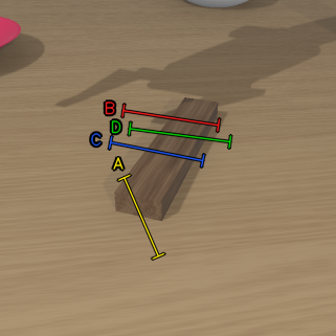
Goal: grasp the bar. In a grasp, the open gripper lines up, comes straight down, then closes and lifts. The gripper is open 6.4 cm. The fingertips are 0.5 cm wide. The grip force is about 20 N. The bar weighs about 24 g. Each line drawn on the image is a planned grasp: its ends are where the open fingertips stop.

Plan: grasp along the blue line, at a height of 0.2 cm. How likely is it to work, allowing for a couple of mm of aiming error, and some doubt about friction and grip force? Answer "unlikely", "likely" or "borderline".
likely
